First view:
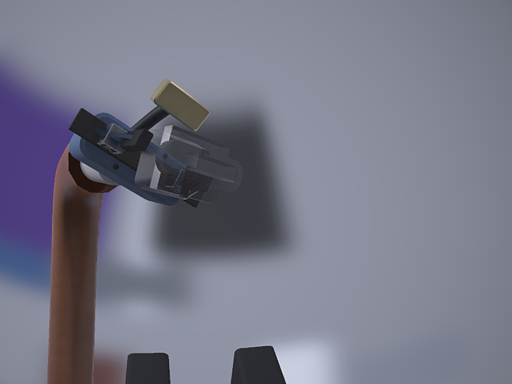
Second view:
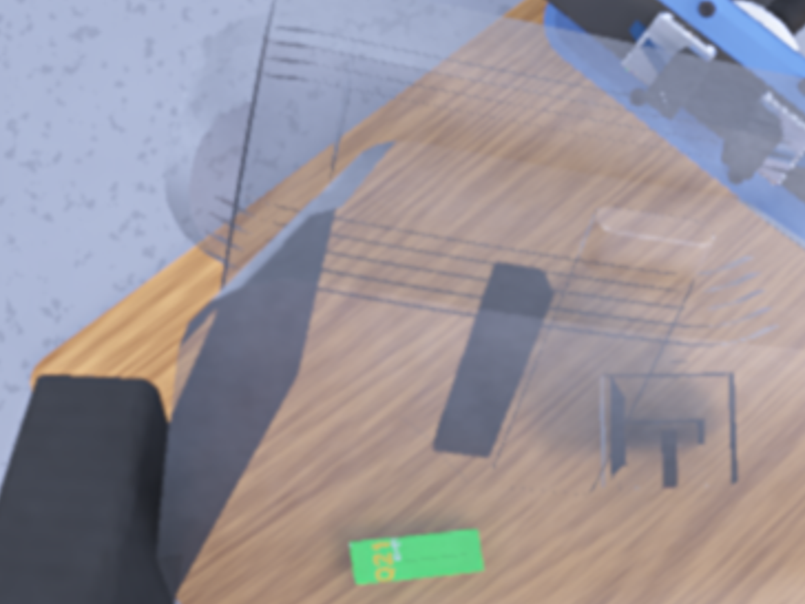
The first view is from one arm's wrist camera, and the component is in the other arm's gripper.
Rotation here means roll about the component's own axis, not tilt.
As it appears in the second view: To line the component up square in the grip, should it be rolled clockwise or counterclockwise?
Counterclockwise
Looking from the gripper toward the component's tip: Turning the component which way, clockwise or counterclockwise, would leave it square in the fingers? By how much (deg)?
15° counterclockwise
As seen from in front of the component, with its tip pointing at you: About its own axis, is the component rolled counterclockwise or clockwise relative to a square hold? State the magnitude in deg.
15° counterclockwise
